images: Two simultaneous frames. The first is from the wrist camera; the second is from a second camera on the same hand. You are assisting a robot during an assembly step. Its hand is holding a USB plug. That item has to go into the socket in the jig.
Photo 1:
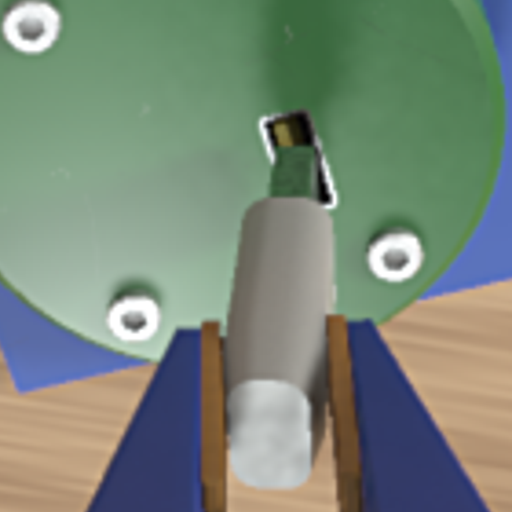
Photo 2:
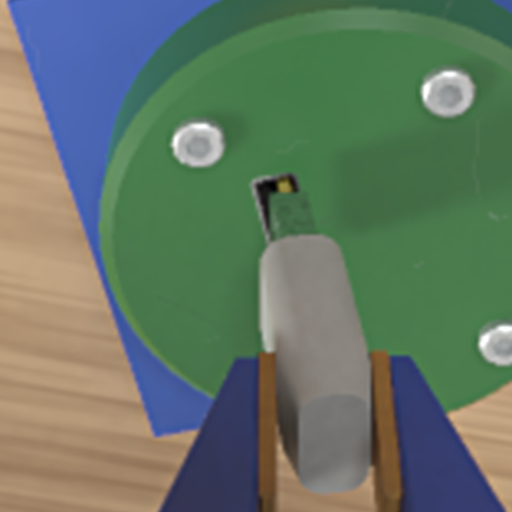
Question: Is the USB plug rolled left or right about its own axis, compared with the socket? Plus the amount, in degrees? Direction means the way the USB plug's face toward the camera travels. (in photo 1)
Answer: 13° right
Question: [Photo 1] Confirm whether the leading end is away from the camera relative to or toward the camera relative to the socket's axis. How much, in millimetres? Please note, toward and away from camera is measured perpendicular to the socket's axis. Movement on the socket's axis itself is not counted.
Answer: 0.9 mm away
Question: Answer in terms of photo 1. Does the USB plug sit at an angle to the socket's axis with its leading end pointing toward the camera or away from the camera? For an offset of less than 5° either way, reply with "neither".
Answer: neither
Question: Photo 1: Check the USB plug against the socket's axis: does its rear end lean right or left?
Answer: Left
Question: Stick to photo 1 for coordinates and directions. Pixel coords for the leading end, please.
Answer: (296, 190)
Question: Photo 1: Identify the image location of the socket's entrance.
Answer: (298, 162)
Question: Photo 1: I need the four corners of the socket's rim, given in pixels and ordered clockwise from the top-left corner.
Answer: (261, 120), (306, 109), (334, 203), (291, 214)
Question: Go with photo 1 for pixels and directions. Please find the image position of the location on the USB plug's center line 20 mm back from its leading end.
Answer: (283, 306)
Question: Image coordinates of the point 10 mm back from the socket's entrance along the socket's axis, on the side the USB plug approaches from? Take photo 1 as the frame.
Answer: (302, 212)
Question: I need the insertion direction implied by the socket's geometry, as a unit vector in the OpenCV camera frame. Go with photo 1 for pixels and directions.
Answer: [0.00, -0.33, 0.94]
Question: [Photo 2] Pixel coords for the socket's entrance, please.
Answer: (284, 218)
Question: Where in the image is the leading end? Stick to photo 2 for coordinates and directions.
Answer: (288, 232)
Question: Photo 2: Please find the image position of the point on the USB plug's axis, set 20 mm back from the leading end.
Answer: (310, 332)
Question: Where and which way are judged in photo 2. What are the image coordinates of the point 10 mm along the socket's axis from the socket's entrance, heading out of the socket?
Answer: (286, 267)
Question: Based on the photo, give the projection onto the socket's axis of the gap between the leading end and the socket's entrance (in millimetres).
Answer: 4.3
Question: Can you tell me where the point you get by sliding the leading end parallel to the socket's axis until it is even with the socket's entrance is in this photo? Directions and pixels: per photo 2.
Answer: (287, 212)
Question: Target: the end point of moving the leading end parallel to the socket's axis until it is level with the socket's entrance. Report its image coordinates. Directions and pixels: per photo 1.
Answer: (295, 170)
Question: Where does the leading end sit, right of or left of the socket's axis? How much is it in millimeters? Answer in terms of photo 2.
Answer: 0.4 mm right
